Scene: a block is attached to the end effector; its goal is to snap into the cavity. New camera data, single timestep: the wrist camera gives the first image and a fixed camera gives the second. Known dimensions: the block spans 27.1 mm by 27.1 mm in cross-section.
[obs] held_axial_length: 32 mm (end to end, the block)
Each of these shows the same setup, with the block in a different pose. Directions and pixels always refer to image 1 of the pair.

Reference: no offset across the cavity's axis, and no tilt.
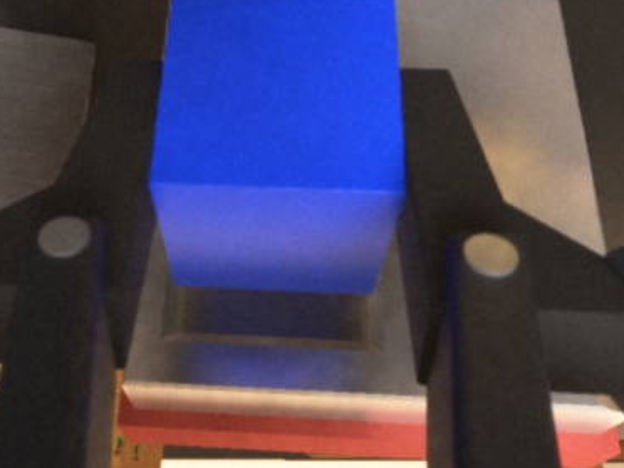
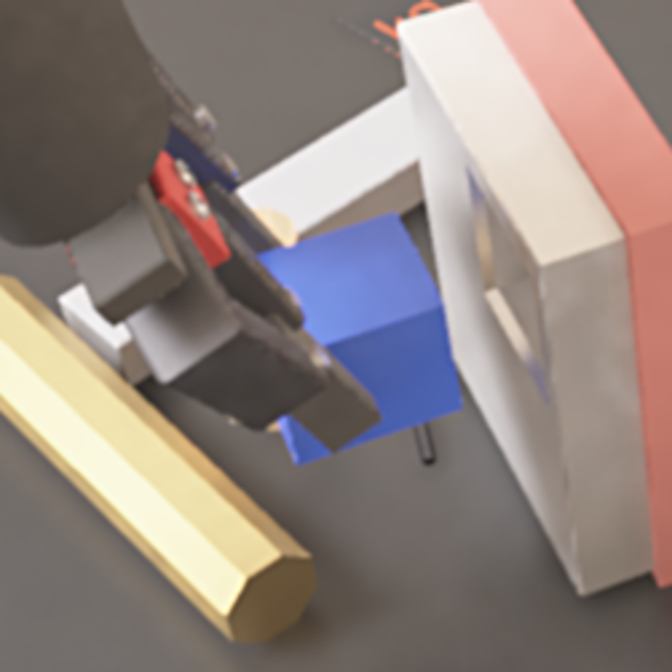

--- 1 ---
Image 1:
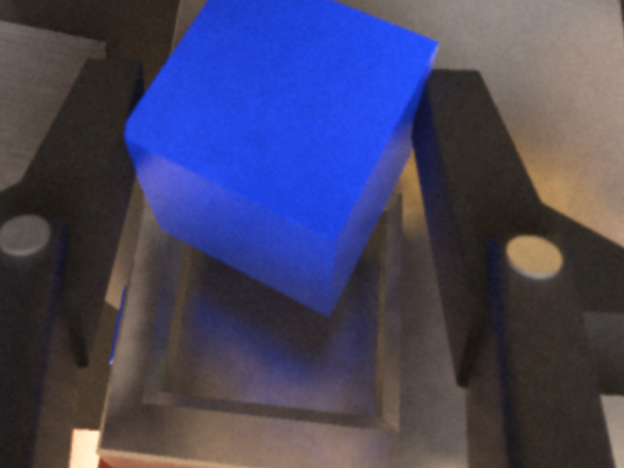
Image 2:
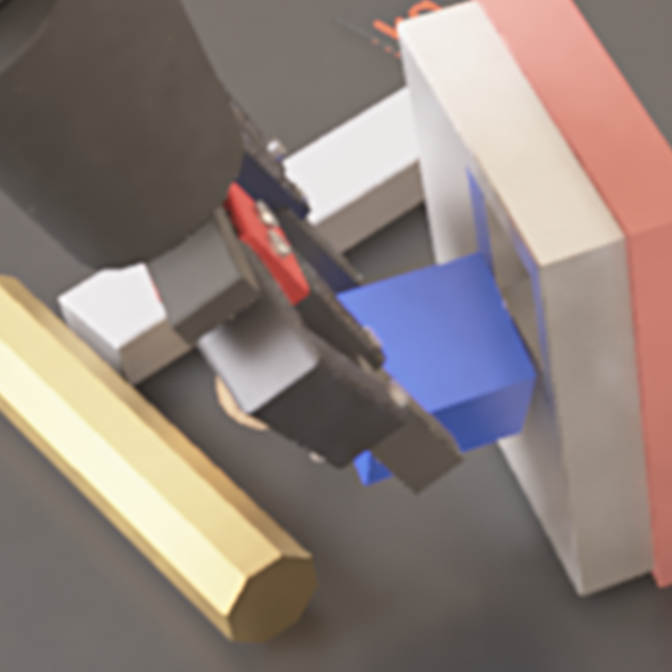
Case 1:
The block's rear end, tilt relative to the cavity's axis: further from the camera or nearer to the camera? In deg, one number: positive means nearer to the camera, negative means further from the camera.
+2.6

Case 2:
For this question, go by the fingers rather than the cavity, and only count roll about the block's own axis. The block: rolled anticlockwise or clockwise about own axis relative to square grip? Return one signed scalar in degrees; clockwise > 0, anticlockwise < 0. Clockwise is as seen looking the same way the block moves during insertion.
+26.0
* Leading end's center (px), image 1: (286, 193)
